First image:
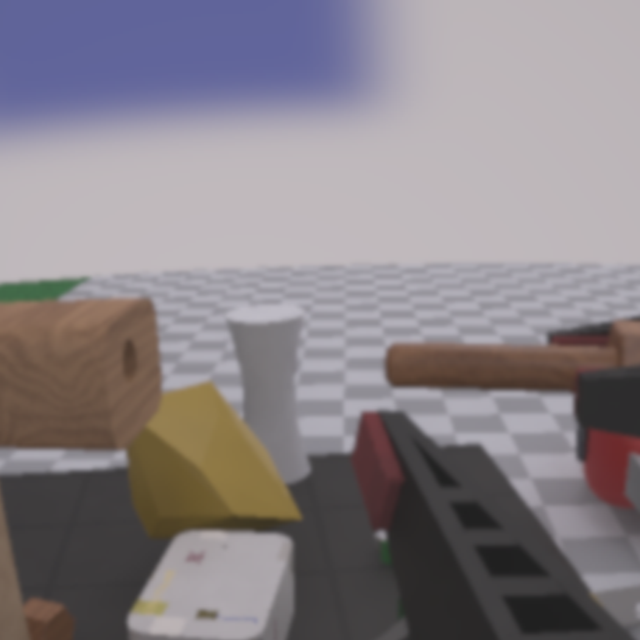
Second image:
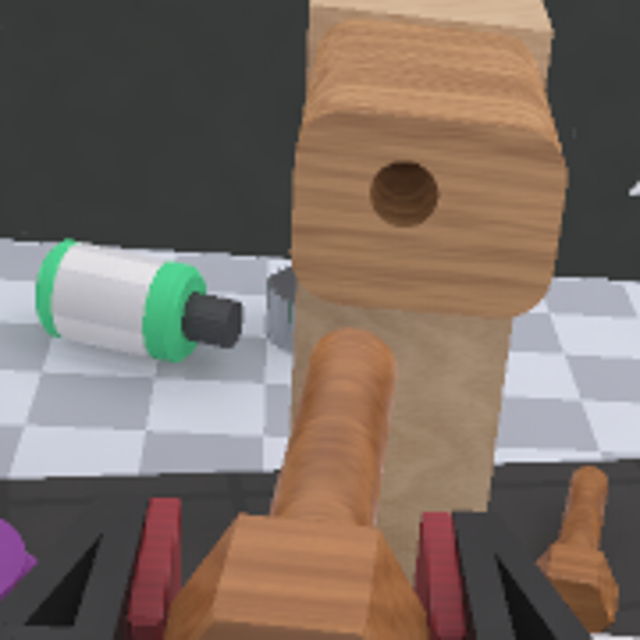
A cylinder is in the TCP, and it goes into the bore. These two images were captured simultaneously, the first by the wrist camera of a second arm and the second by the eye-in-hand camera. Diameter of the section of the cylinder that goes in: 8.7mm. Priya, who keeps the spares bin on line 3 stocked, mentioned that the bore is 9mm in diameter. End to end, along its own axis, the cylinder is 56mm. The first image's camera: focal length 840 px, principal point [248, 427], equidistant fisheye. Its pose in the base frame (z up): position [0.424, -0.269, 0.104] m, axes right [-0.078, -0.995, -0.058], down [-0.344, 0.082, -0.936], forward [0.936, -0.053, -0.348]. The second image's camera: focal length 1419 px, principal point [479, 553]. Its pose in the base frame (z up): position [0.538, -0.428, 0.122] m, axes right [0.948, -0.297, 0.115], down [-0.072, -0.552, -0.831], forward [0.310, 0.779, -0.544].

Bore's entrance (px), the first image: [129, 361]
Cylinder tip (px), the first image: [385, 364]
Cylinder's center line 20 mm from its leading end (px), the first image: [492, 367]
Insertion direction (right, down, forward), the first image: [-0.98, -0.01, 0.19]
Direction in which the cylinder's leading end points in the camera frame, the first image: [-0.97, -0.03, 0.24]
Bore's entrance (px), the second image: [404, 195]
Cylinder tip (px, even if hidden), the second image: [353, 362]
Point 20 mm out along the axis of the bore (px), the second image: [404, 252]
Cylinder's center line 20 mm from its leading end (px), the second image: [334, 461]
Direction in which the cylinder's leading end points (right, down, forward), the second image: [0.01, -0.55, 0.84]
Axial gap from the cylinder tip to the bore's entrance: 52 mm
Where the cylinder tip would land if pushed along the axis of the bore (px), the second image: [366, 187]
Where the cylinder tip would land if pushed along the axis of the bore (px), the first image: [121, 365]
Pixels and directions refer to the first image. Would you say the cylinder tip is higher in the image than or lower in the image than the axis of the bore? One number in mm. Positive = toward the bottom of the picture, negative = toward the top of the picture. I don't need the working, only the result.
1
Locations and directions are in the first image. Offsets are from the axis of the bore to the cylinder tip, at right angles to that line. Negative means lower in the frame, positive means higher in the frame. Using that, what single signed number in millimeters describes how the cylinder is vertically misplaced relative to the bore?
-1 mm
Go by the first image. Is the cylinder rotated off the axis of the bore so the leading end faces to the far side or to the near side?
Far side
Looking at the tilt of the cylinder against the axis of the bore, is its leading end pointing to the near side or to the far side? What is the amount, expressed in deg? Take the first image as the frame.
3° to the far side
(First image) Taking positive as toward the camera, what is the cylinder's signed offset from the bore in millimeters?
+5 mm
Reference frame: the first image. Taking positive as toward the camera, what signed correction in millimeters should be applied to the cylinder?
-5 mm
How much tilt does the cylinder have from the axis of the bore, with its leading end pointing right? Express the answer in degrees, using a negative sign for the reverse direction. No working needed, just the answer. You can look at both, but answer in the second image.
3
